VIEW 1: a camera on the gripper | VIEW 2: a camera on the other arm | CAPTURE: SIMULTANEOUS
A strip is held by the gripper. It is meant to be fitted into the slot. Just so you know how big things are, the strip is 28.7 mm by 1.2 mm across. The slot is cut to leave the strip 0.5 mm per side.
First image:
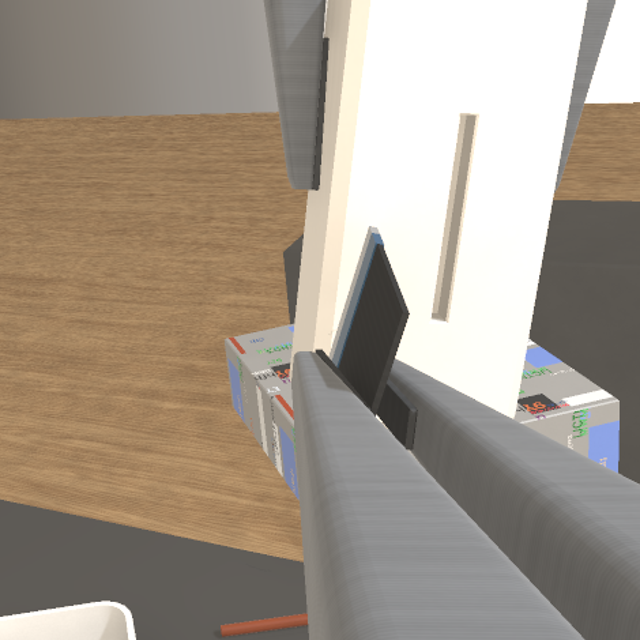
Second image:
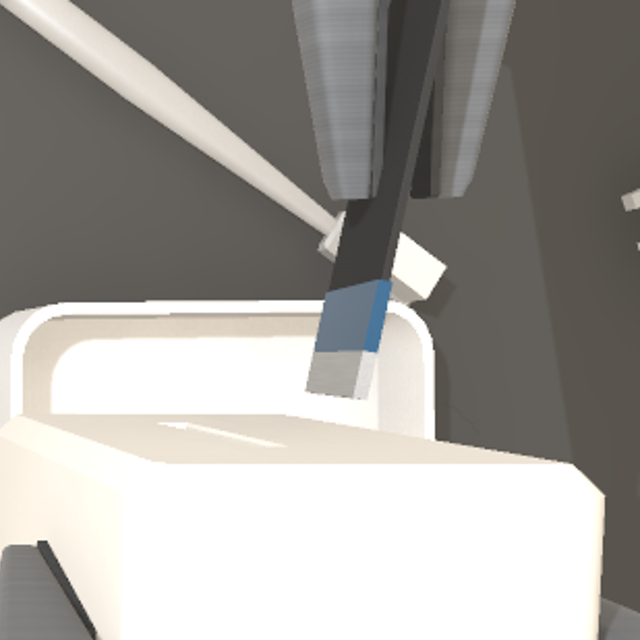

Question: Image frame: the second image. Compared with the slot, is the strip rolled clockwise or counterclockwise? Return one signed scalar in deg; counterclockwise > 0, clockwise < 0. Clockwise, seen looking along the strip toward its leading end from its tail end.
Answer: -10
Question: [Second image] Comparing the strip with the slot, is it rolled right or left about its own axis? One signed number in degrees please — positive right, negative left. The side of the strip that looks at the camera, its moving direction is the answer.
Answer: -10
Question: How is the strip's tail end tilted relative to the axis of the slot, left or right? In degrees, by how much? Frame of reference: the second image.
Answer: Right, 10 degrees
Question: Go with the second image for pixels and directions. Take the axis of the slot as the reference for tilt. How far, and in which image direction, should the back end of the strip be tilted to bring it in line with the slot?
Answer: 10° to the left
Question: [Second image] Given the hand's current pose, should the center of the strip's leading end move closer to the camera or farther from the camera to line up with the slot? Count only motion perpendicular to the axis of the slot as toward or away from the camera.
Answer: Closer
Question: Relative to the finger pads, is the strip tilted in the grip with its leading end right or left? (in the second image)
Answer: Left
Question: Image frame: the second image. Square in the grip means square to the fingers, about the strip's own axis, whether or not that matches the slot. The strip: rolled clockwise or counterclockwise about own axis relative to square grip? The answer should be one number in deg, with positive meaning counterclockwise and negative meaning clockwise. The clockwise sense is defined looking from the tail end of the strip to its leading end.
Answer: -10
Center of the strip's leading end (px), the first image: (343, 322)
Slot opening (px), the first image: (453, 221)
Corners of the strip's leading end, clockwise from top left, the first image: (369, 226), (377, 228), (319, 412), (311, 410)
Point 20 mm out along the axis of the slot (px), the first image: (506, 260)
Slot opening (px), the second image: (216, 433)
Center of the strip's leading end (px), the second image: (333, 395)
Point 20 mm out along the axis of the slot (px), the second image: (224, 190)
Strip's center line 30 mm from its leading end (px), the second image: (403, 67)
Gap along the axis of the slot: 2.6 mm
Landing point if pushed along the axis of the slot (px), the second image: (332, 423)
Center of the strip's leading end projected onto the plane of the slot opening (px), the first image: (339, 316)
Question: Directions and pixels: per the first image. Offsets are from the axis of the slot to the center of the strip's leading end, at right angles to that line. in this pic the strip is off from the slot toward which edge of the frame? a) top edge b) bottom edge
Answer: b
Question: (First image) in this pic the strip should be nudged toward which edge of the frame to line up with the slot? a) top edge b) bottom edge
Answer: a
